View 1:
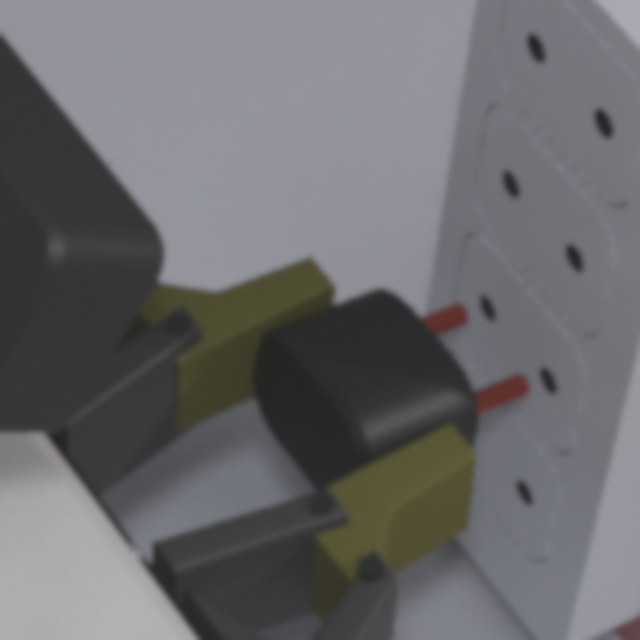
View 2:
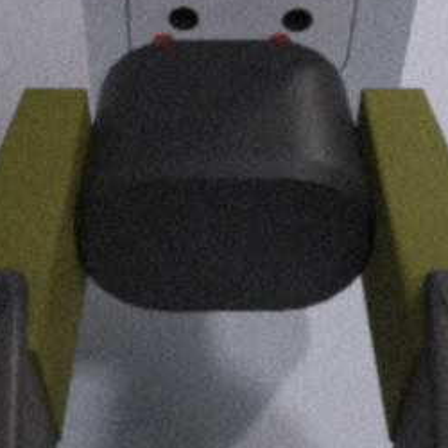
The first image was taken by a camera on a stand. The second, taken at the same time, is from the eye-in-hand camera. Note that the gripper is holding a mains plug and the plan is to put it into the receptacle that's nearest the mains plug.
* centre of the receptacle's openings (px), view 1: (517, 344)
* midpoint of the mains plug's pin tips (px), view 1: (493, 347)
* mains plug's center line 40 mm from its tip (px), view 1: (308, 422)
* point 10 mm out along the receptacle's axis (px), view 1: (471, 366)
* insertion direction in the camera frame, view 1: [0.86, -0.41, 0.29]
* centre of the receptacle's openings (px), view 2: (240, 19)
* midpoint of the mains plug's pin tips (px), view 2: (221, 42)
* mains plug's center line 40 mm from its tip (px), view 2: (225, 244)
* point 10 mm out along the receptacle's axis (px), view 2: (242, 61)
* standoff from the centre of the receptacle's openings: 2.7 mm
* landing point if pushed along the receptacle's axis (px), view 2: (221, 31)
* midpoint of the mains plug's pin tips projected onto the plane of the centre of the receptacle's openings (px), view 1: (506, 341)

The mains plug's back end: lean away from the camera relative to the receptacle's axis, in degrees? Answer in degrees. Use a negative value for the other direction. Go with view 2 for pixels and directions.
-6

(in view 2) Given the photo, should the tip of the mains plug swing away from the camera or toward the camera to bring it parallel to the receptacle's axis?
toward

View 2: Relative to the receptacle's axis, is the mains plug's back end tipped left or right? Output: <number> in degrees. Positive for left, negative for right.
-1

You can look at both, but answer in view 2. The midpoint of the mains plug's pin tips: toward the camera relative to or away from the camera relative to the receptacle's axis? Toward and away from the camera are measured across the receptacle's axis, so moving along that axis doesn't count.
away
